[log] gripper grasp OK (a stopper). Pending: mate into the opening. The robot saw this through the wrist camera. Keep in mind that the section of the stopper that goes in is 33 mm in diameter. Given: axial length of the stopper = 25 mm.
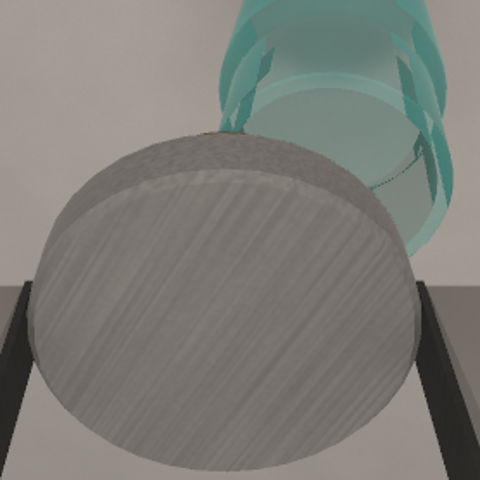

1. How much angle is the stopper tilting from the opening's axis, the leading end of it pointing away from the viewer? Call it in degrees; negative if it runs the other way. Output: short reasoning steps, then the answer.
If it were straight, the stopper would be seen about 35° from end-on
It's seen about 36° from end-on
Its back end leans 36 - 35 = 1° away from the viewer, so its leading end points toward the viewer
Final answer: -1
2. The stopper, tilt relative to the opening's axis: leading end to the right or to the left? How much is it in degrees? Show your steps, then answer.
Leading end at (224, 213)
20 mm back along its center line: (224, 310)
If it were straight, that would be at (203, 306)
The difference has a component of 21.1 px to the right
At about 8.18 px/mm, that's 21.1 / 8.18 = 2.6 mm
Its back end leans asin(2.6 / 20) = 7° that way, so its leading end points to the left
Final answer: left, 7 degrees
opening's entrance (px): (328, 183)
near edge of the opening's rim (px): (343, 88)
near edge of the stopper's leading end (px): (231, 131)
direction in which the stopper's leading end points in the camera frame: [0.00, -0.44, 0.90]
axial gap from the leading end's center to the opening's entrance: 13.0 mm
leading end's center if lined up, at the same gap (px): (328, 231)
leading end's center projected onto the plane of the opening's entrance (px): (234, 167)
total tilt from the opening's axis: 7 degrees
